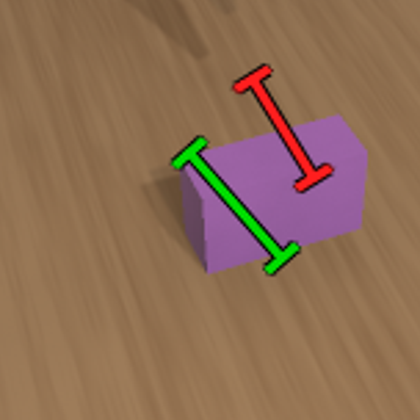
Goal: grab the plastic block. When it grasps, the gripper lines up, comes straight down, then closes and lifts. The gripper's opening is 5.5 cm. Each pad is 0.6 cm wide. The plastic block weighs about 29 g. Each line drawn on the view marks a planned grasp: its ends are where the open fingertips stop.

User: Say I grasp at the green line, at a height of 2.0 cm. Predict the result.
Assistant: It's held firmly, and lifts cleanly.
